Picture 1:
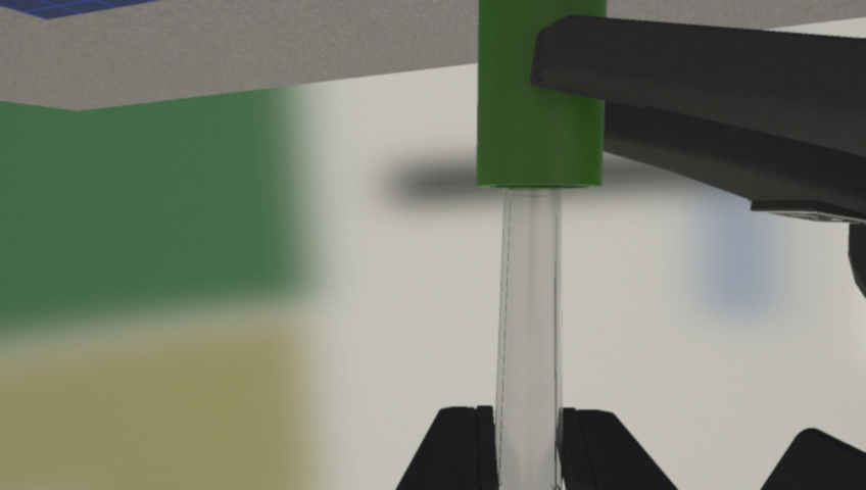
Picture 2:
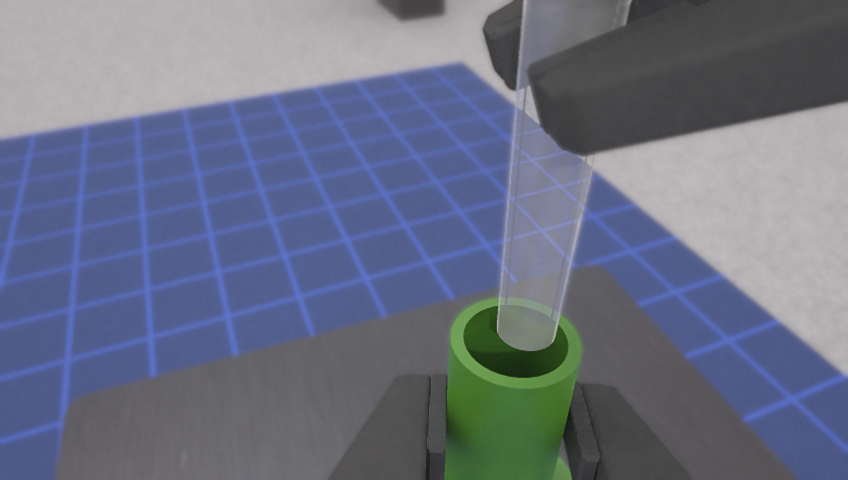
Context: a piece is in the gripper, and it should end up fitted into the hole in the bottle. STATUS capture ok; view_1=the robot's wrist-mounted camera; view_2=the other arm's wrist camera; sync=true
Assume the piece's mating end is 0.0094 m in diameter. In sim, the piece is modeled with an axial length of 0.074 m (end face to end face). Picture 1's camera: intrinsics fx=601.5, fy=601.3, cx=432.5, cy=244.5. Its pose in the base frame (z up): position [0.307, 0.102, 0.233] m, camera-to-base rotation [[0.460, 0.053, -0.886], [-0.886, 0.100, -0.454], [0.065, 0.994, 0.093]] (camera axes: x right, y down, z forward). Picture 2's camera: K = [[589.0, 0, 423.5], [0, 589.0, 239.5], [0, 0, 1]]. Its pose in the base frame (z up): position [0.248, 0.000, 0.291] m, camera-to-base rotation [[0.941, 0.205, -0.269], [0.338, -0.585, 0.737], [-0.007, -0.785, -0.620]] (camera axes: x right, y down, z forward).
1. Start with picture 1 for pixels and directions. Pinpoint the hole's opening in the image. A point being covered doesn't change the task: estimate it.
[538, 186]
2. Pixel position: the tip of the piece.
[532, 189]
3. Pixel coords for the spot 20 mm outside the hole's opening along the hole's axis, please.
[535, 334]
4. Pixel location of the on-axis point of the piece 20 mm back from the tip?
[530, 339]
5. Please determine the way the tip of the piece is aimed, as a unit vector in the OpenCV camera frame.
[0.01, -1.00, -0.06]
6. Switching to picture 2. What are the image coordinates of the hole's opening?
[515, 338]
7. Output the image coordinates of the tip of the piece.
[525, 330]
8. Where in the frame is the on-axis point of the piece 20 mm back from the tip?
[546, 194]
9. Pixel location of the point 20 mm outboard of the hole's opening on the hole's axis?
[534, 203]
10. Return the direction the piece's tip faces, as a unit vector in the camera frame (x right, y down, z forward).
[-0.02, 0.83, 0.56]
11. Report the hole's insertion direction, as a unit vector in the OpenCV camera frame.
[-0.02, 0.83, 0.56]
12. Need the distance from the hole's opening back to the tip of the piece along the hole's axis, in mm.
0
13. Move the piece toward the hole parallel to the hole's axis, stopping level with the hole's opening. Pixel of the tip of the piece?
[525, 332]
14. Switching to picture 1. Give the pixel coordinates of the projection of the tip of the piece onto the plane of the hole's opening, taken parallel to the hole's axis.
[532, 186]
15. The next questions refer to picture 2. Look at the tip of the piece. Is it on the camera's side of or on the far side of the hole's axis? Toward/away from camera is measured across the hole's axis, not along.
Far side
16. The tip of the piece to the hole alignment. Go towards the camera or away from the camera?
Towards
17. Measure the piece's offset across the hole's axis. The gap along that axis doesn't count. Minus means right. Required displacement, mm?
1 mm
